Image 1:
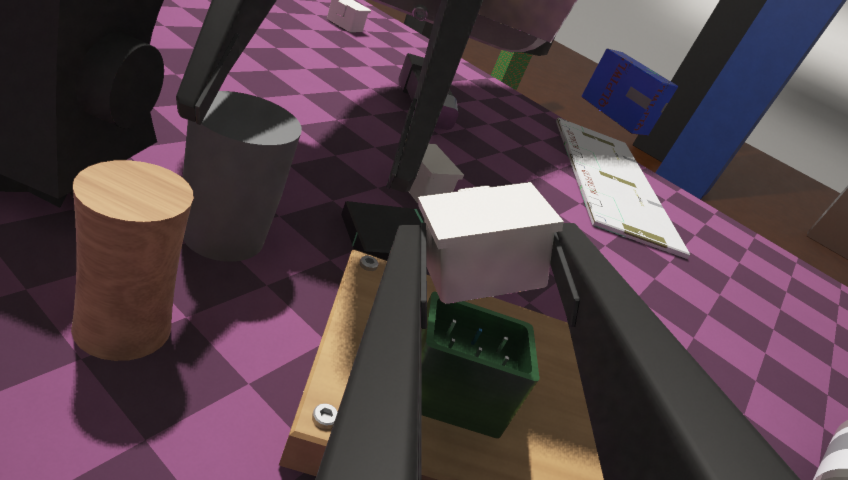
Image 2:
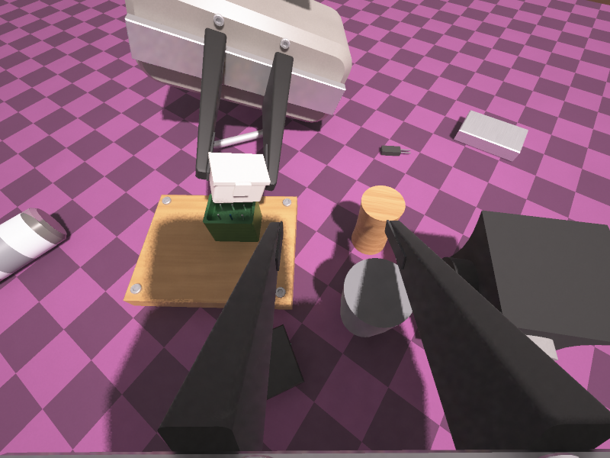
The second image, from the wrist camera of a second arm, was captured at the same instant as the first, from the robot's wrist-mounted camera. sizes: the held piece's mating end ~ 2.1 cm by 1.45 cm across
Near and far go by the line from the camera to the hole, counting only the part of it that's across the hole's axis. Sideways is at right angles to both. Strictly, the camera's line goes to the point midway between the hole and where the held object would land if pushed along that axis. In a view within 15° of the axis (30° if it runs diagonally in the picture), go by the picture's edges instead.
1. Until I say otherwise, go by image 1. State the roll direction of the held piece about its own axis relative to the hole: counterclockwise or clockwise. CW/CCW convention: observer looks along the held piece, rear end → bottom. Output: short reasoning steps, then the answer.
Across its bottom, its midline runs from (432, 282) to (535, 265)
Matched to the hole, that would run from (430, 271) to (539, 275)
So it's rolled about 18° counterclockwise
Answer: Counterclockwise
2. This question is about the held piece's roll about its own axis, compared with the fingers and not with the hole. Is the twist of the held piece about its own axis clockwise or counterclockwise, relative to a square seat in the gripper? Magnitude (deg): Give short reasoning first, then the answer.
Across its bottom, its midline runs from (432, 282) to (535, 265)
Square in the fingers, that would run from (430, 274) to (538, 273)
So it's rolled about 13° counterclockwise
Answer: Counterclockwise, 13°
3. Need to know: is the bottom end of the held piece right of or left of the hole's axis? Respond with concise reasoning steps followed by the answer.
Bottom at (484, 273), hole at (483, 334)
Gap along the axis ≈ 14.6 mm
Pushed straight in, it lands at (457, 326)
Its miss has a component of 26.5 px left
Scale that way ≈ 4.83 px/mm
Offset = 26.5 / 4.83 = 5.5 mm
Answer: Left
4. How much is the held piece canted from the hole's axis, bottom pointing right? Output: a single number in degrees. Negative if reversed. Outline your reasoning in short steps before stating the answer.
Bottom at (484, 273)
10 mm back along its center line: (486, 230)
If it were straight, that would be at (505, 233)
The difference has a component of 17.7 px left
At about 5.41 px/mm, that's 17.7 / 5.41 = 3.3 mm
Its rear end leans asin(3.3 / 10) = 19° that way, so its bottom points right
Answer: 19
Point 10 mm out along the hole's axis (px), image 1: (502, 299)
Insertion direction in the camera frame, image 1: [-0.34, 0.78, 0.52]
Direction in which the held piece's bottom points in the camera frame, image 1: [0.01, 0.83, 0.55]
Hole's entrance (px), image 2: (230, 208)
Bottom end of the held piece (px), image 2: (235, 189)
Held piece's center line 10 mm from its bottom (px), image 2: (238, 174)
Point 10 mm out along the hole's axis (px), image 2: (224, 195)
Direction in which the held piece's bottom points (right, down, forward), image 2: [-0.34, 0.49, 0.81]
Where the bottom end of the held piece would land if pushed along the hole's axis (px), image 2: (242, 207)
